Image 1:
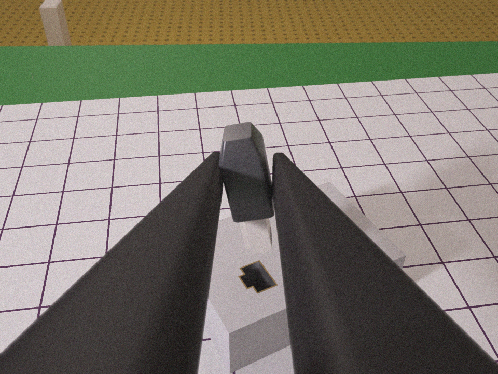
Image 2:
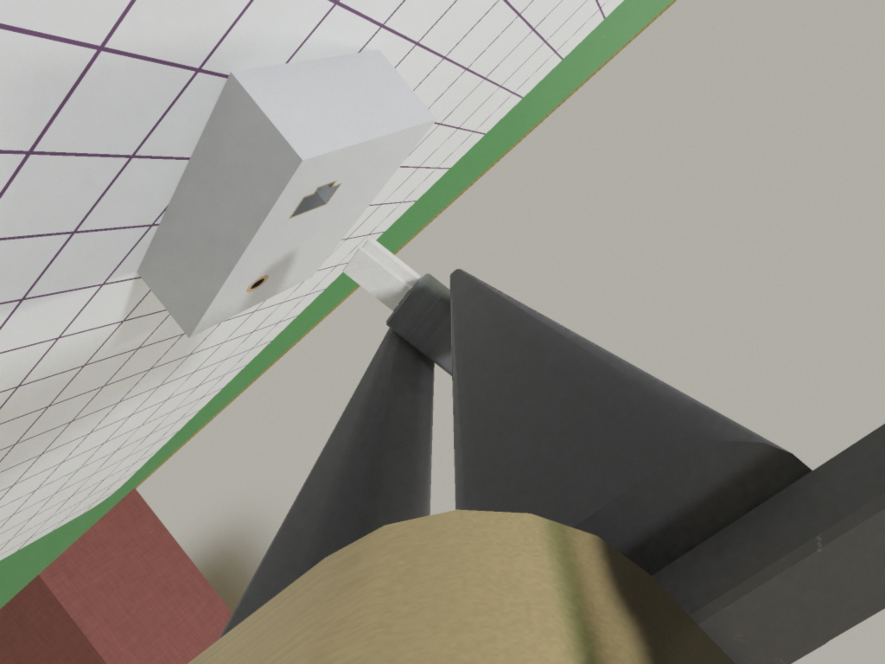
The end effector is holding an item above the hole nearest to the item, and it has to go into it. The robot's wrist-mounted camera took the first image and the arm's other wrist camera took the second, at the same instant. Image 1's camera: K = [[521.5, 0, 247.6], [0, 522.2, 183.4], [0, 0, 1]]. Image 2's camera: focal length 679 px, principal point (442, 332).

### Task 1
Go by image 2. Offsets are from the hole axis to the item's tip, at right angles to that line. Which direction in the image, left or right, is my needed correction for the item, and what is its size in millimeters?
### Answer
Right, 0.9 mm

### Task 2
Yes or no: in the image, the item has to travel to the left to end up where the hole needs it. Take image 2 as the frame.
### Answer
No

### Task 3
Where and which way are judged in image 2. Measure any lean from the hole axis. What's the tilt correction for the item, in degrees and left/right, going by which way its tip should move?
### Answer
13° right

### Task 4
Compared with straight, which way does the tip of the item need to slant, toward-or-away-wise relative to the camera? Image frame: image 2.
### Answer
Away from the camera

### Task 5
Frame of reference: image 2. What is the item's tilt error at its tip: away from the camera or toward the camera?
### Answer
The tip is off by 4° toward the camera.

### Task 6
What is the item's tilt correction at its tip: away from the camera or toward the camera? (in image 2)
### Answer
The tip needs 4° away from the camera.
